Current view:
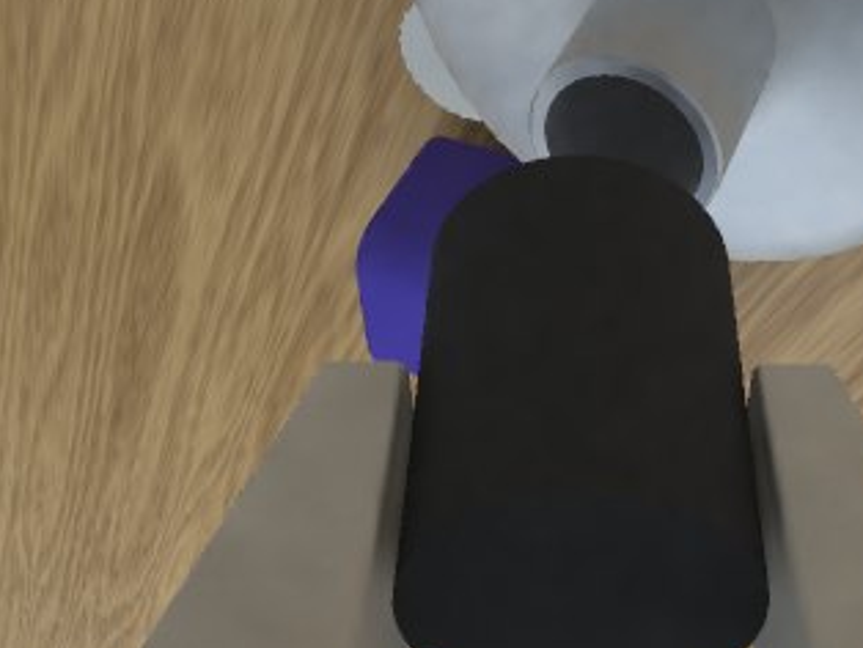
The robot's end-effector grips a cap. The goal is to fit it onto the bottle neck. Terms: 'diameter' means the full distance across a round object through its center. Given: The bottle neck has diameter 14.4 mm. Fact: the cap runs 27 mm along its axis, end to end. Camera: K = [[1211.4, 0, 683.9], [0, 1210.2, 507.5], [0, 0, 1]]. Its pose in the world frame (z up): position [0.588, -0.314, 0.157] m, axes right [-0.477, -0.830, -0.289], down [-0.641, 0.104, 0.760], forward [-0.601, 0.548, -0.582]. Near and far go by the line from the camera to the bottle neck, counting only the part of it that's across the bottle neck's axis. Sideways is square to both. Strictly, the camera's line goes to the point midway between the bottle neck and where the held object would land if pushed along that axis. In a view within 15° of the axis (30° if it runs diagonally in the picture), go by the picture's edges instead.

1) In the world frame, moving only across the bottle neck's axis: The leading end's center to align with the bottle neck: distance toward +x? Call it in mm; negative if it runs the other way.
2.6
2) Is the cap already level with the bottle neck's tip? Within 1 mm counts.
no
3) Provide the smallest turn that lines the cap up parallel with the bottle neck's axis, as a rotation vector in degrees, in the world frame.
[-18, 9, 0]
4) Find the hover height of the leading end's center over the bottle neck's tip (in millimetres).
10.6 mm
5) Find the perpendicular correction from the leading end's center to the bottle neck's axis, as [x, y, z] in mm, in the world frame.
[2.6, -0.9, 0.0]
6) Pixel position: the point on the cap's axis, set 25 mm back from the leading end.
(583, 583)
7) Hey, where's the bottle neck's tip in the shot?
(623, 150)
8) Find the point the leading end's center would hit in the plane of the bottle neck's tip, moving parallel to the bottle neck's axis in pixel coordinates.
(631, 183)
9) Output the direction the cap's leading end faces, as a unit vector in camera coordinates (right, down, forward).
[-0.06, -0.78, 0.63]
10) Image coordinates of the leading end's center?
(581, 278)
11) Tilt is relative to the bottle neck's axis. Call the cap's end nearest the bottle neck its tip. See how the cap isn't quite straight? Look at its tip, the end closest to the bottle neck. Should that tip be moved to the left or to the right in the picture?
Right
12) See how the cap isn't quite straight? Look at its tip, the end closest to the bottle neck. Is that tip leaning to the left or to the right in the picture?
Left
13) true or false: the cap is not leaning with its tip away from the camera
false
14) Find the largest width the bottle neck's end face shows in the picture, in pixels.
208 px
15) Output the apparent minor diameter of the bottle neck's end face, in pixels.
158 px
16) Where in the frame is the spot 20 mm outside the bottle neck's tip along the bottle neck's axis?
(518, 344)
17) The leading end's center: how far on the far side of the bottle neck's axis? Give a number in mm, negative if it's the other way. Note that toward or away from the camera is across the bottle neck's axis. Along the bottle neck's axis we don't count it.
2.2
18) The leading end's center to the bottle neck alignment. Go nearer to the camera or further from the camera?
nearer
